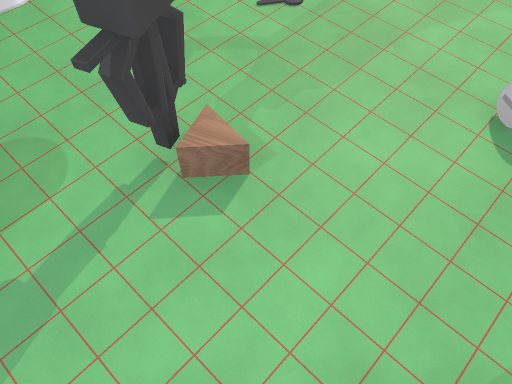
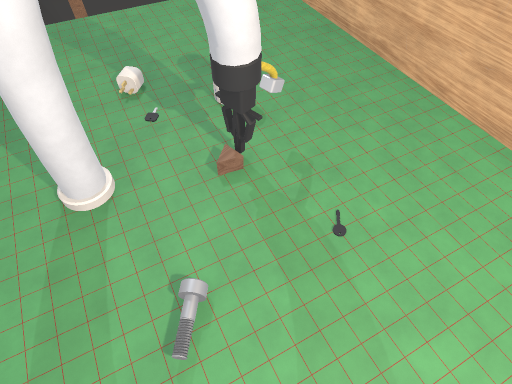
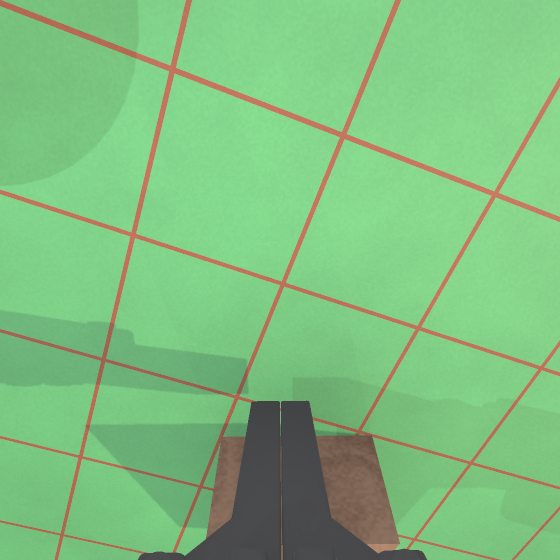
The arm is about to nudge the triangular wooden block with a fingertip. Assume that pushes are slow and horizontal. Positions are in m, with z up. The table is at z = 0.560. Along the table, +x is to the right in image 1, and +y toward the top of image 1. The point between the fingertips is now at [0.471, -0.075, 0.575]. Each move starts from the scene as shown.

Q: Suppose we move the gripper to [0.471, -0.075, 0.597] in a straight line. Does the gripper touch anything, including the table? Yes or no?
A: No

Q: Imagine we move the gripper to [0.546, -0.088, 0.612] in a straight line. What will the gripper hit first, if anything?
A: The triangular wooden block

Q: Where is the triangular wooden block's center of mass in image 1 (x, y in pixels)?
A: [212, 147]

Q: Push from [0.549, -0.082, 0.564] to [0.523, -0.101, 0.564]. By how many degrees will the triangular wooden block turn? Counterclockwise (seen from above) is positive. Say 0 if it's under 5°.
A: -37

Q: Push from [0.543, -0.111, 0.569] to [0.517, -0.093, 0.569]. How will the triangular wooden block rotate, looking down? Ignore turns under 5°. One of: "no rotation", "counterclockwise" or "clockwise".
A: counterclockwise

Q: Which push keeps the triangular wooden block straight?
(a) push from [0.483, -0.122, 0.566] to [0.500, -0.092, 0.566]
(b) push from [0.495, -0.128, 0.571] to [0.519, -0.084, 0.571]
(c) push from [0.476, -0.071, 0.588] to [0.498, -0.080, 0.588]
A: (c)
